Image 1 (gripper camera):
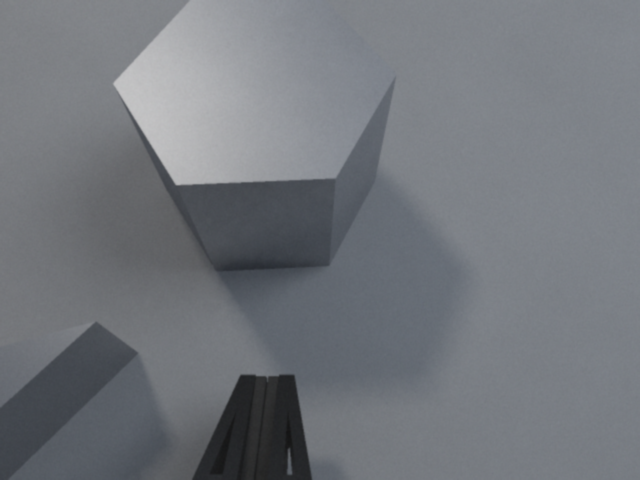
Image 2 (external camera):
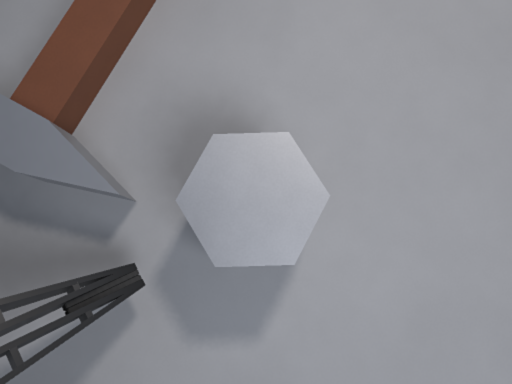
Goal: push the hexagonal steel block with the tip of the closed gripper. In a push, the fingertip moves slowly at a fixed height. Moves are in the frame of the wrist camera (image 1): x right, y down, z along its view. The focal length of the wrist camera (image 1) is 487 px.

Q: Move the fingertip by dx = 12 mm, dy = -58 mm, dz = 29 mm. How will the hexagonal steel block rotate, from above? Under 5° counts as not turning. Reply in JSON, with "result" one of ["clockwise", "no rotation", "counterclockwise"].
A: {"result": "counterclockwise"}

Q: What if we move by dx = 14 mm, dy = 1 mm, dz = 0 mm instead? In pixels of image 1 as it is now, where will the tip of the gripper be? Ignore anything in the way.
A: [330, 391]
